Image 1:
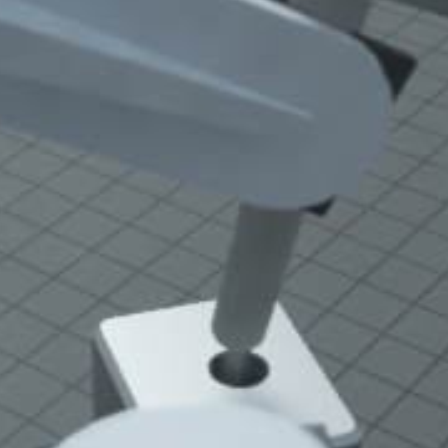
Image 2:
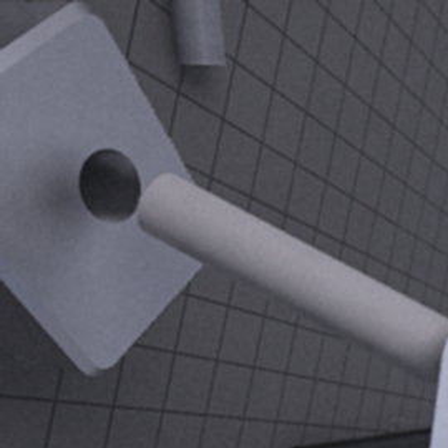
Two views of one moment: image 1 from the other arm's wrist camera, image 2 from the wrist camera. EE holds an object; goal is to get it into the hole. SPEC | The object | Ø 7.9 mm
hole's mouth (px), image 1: (238, 368)
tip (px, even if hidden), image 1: (238, 329)
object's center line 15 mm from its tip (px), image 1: (254, 272)
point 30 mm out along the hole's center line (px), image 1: (254, 185)
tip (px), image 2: (155, 201)
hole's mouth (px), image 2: (111, 186)
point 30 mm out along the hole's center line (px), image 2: (309, 208)
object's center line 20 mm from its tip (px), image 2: (299, 277)
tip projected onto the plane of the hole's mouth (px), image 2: (109, 196)
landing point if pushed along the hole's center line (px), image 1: (234, 372)

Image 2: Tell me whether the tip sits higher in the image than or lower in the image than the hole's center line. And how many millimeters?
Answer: 1 mm lower

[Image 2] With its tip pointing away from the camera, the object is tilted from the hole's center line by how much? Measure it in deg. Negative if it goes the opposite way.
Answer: -13

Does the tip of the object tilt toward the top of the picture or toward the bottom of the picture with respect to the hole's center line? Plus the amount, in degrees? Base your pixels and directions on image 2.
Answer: 20 degrees up

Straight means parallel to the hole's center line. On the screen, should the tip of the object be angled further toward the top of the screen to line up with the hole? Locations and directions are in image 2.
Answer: No

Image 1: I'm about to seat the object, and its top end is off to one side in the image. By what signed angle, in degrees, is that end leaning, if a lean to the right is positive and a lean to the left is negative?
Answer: 6°

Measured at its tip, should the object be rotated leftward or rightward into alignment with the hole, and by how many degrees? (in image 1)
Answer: Rightward, 6°
